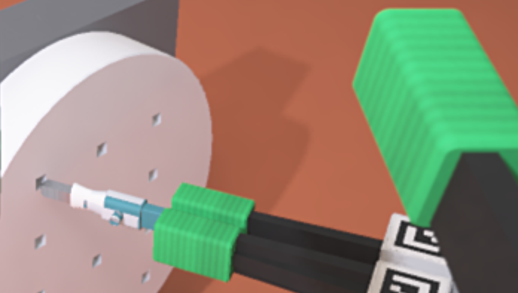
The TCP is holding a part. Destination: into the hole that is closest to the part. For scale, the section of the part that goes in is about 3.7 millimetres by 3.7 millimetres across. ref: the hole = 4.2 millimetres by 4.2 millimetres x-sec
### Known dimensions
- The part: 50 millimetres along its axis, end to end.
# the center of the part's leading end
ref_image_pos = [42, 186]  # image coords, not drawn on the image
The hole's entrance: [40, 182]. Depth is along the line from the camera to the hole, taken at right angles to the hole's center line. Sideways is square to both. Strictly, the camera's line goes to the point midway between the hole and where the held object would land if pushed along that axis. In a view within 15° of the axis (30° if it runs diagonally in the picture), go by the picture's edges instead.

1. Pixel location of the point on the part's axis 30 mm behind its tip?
[139, 213]
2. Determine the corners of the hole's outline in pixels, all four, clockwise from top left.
[35, 179], [46, 173], [46, 185], [35, 191]
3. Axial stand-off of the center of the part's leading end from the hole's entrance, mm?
1 mm
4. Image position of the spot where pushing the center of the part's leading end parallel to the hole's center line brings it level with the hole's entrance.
[41, 186]
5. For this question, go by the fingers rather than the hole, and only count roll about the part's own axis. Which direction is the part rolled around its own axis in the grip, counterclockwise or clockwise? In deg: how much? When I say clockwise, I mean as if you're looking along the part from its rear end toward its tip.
Hard to tell from this view: probably between 9 degrees clockwise and 38 degrees counterclockwise. A closer look or another angle would help.
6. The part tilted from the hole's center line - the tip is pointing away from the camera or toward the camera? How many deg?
Toward, 13 degrees
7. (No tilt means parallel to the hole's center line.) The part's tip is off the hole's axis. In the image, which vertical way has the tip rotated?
Down
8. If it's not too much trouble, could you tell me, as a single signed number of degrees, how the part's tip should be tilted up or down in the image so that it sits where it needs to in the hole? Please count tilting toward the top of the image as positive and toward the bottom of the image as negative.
+14°
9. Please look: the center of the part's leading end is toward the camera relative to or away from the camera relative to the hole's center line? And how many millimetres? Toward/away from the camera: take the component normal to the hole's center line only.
Away, 1 mm
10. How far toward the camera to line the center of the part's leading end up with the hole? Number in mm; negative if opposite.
1
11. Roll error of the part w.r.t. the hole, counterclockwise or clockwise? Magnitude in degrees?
Can't tell exactly from this view: probably between 23 degrees clockwise and 23 degrees counterclockwise. A closer look or another angle would help.
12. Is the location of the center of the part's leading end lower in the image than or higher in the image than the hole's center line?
Lower
